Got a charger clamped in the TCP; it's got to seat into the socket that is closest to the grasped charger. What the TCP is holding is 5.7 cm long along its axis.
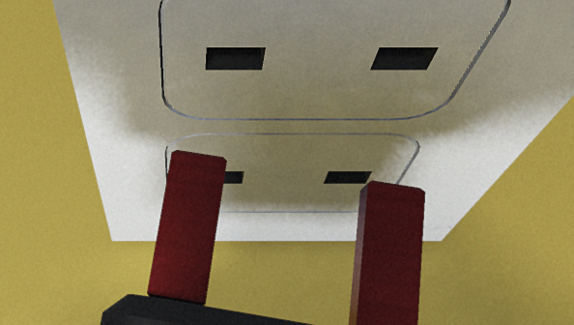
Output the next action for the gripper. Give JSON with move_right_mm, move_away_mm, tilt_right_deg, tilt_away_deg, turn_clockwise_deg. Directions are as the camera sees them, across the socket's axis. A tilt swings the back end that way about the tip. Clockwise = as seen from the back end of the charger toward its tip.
{"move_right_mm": 4.2, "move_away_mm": 4.2, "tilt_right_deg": 11, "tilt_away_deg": -9, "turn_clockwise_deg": 0}
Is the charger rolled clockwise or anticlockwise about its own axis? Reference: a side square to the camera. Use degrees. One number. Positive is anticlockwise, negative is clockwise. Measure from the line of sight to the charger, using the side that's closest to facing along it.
-6
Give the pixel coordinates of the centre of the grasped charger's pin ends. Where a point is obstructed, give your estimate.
[295, 171]
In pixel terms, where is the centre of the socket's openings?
[319, 58]
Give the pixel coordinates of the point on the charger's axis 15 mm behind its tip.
[279, 306]
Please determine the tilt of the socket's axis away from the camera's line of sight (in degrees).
57 deg
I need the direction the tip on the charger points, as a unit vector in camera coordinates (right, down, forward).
[0.16, -0.93, 0.32]
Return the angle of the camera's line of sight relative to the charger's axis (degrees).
76 deg
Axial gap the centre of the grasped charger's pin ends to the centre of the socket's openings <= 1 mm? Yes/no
No
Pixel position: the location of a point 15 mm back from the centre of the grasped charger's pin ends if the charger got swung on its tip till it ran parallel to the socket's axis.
[306, 304]
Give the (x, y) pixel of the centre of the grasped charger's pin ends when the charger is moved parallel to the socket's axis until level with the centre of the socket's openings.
[284, 44]
